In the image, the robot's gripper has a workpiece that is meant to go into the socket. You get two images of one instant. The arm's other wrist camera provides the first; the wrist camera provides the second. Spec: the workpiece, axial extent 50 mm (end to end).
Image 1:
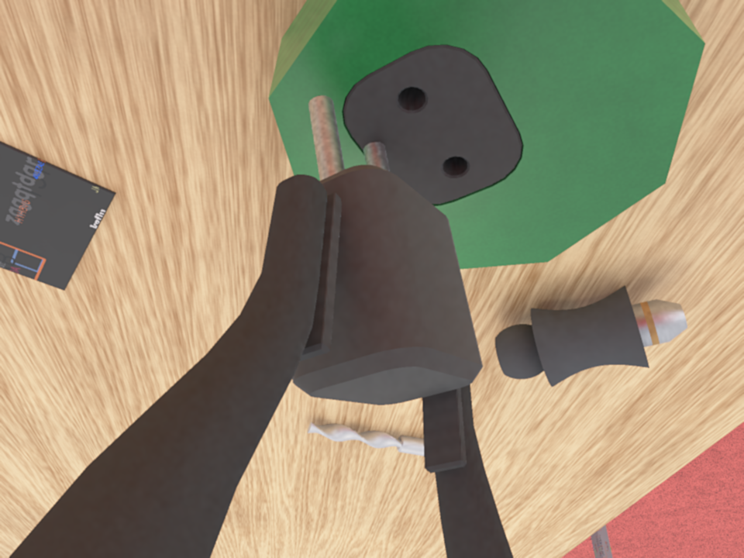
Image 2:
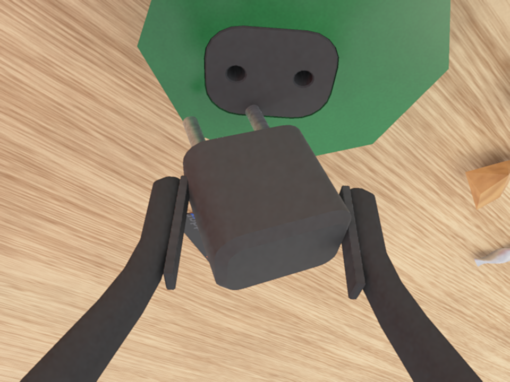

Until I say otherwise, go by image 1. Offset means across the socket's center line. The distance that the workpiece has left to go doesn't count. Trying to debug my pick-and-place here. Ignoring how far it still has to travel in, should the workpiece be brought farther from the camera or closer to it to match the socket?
Farther

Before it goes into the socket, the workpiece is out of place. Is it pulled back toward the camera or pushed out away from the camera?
Pulled back

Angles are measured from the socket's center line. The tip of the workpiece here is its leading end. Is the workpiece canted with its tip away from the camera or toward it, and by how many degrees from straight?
Tip toward the camera, 19°

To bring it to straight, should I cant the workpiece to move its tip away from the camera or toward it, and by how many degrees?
Tip away from the camera, 19°

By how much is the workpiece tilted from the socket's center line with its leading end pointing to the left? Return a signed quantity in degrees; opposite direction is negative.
10

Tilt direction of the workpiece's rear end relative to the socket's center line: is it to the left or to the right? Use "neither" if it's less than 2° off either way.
Right

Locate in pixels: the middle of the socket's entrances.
(434, 135)

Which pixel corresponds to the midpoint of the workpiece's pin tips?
(348, 125)

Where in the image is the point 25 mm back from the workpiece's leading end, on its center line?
(370, 245)

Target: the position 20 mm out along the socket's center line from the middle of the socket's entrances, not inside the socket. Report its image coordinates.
(439, 205)

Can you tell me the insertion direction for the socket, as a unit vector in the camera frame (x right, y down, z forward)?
[0.02, -0.77, 0.64]

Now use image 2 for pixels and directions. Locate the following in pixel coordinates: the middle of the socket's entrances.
(269, 76)

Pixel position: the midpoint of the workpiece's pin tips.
(221, 115)

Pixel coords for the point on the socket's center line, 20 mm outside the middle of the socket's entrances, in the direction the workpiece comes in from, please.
(269, 124)

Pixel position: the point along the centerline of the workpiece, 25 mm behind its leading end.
(249, 176)

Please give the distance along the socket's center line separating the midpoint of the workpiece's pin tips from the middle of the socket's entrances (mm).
4

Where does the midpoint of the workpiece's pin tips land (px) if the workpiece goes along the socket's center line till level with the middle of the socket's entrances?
(222, 105)

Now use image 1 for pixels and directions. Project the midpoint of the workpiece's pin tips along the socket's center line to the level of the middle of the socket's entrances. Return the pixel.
(349, 112)

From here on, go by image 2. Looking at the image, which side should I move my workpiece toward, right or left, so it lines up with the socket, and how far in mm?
Right, 13 mm

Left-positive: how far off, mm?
13 mm

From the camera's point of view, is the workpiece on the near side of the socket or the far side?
The far side.
